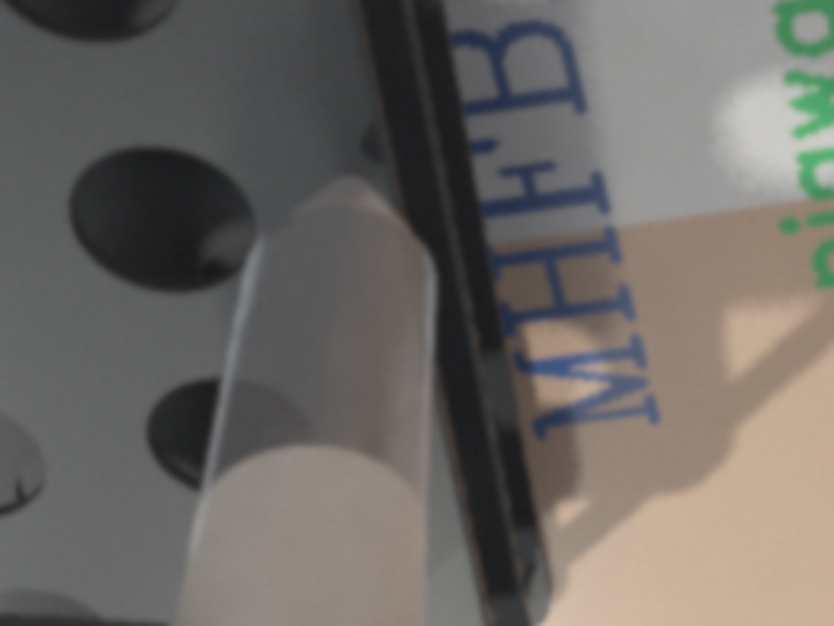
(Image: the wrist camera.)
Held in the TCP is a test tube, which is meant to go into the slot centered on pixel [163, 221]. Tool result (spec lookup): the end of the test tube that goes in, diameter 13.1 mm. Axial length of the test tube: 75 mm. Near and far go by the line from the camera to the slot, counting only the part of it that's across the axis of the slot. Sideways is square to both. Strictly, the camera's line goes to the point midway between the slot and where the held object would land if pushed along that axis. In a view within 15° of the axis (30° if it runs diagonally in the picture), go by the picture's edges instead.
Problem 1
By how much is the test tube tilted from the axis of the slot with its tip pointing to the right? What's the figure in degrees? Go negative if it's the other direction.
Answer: -3

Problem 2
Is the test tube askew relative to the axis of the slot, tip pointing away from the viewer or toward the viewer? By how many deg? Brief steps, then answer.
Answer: Tip at (350, 194)
30 mm back along its center line: (321, 452)
If it were straight, that would be at (283, 472)
The difference has a component of 27.6 px toward the viewer
At about 11.68 px/mm, that's 27.6 / 11.68 = 2.4 mm
Its tail end leans asin(2.4 / 30) = 5° that way, so its tip points away from the viewer
=> Away, 5°

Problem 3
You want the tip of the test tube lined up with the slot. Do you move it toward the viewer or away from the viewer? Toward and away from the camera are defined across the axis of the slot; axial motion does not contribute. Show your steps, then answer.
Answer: Tip at (350, 194), slot at (163, 221)
Gap along the axis ≈ 1.7 mm
Pushed straight in, it lands at (353, 181)
Its miss has a component of 91.6 px toward the viewer
Scale that way ≈ 10.28 px/mm
Offset = 91.6 / 10.28 = 8.9 mm
=> Away
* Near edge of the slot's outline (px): (183, 150)
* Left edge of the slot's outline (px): (69, 195)
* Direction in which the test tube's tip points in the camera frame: [-0.13, -0.53, 0.84]
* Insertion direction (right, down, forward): [-0.05, -0.58, 0.82]
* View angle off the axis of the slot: 39°
